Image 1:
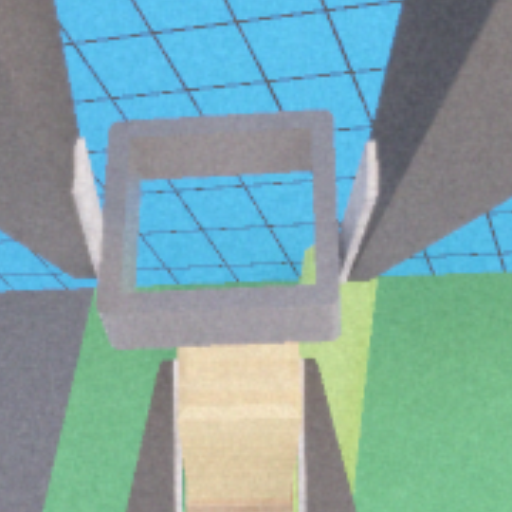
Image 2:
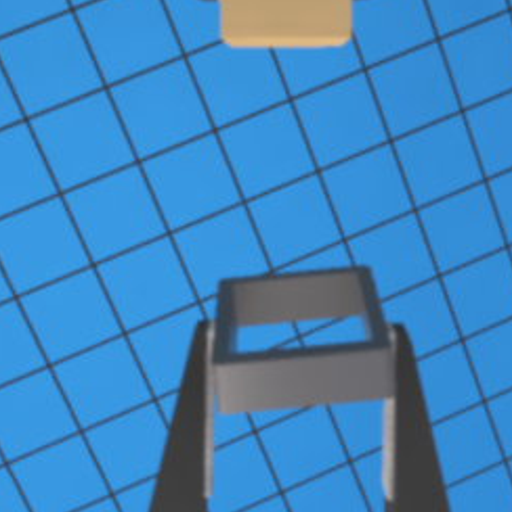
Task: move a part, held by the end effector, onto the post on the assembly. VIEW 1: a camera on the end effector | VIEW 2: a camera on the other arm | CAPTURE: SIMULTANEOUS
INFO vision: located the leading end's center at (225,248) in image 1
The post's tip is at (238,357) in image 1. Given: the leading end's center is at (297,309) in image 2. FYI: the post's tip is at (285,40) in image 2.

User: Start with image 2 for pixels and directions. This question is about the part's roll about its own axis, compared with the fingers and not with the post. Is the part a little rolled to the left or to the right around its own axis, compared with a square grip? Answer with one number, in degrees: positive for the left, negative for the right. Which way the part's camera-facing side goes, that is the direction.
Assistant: -1
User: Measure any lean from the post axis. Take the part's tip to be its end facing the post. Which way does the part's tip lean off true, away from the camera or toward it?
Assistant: Toward
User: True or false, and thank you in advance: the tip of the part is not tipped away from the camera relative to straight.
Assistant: True
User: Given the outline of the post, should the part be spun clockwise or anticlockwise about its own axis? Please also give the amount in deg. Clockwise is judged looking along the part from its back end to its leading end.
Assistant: anticlockwise, 1°
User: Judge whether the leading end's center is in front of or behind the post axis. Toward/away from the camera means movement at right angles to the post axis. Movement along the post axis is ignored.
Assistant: in front
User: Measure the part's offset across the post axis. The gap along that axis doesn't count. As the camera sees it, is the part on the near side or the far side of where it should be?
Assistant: the near side
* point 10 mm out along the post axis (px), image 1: (238,336)
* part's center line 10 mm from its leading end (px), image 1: (218,209)
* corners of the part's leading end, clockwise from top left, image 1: (121,164), (334,153), (341,342), (109,351)
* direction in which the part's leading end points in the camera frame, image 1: [0.10, 0.46, 0.88]
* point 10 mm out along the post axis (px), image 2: (286,90)
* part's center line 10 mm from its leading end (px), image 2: (301,353)
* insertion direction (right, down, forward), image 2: [-0.01, -0.99, -0.15]
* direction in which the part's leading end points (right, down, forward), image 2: [-0.10, -0.97, -0.24]
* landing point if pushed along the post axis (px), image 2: (295,43)
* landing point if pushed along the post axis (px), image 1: (229,380)
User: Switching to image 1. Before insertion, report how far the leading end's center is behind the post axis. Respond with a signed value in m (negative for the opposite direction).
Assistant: -0.0048
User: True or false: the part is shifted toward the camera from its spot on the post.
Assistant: True
